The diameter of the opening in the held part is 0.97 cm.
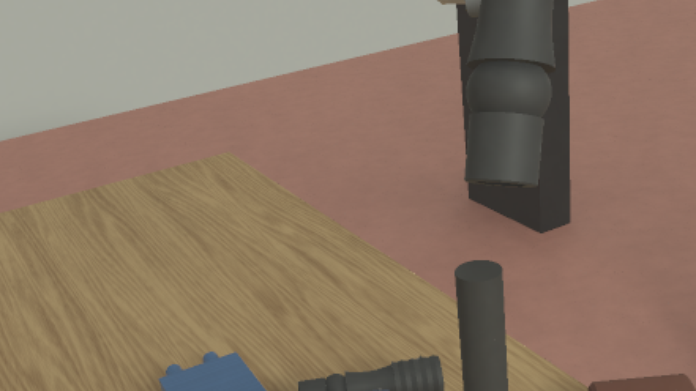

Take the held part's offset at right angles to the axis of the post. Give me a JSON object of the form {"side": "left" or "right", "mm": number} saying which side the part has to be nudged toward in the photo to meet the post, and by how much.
{"side": "left", "mm": 5}
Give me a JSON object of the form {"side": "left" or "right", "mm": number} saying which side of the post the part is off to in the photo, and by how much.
{"side": "right", "mm": 5}
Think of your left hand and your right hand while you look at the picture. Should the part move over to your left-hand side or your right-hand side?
It should move over to the left-hand side.
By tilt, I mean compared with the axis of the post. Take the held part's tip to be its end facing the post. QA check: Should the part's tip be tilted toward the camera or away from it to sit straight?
The tip should be tilted 24.9° away from the camera.
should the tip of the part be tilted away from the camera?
yes
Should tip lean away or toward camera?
away
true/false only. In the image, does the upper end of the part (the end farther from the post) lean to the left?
false
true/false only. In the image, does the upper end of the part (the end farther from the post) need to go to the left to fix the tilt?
true
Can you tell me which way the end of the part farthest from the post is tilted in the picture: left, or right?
Right
